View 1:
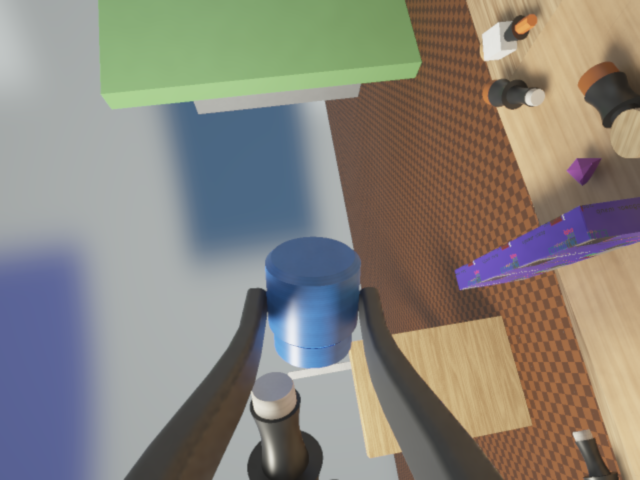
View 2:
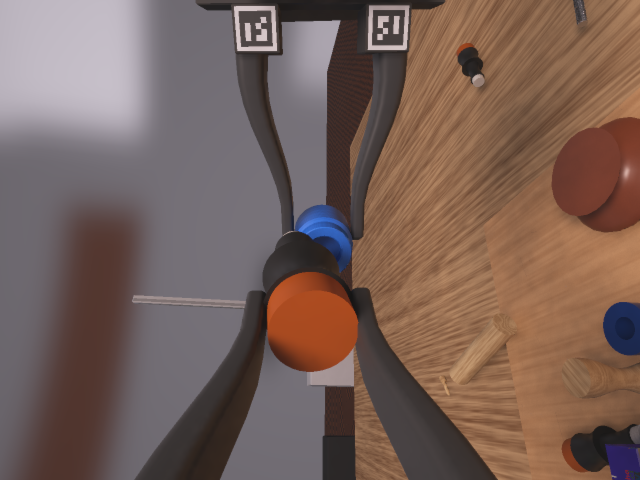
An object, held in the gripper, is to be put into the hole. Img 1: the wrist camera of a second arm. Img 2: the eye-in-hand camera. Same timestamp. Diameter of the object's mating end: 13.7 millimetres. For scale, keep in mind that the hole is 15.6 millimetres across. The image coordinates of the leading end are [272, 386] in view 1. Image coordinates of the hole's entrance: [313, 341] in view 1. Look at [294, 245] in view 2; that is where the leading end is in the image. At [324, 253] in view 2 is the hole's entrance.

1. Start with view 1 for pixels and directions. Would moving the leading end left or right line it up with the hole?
Right
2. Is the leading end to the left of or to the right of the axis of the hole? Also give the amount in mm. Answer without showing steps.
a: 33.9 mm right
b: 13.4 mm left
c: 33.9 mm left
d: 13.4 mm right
b
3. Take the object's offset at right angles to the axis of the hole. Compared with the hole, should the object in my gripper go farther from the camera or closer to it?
It should go farther from the camera.
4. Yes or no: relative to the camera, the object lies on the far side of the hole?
No
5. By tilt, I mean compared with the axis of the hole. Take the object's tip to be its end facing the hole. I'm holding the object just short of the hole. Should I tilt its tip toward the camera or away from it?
Toward the camera.
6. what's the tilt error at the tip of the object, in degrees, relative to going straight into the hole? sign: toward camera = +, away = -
-3.2°
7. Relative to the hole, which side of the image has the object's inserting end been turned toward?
Left
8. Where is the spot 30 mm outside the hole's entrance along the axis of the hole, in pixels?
[313, 408]
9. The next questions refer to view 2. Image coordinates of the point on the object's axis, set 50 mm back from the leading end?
[306, 298]
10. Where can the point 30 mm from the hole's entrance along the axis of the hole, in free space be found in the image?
[327, 283]
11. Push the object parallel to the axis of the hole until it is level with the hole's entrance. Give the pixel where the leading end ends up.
[295, 236]
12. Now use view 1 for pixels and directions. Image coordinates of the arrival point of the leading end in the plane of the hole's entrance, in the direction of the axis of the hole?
[270, 359]
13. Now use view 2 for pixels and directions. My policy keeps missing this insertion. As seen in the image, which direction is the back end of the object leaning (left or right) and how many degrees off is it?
Right, 5.4 degrees
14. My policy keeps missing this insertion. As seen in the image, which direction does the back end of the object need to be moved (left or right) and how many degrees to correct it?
Left, 5.4 degrees
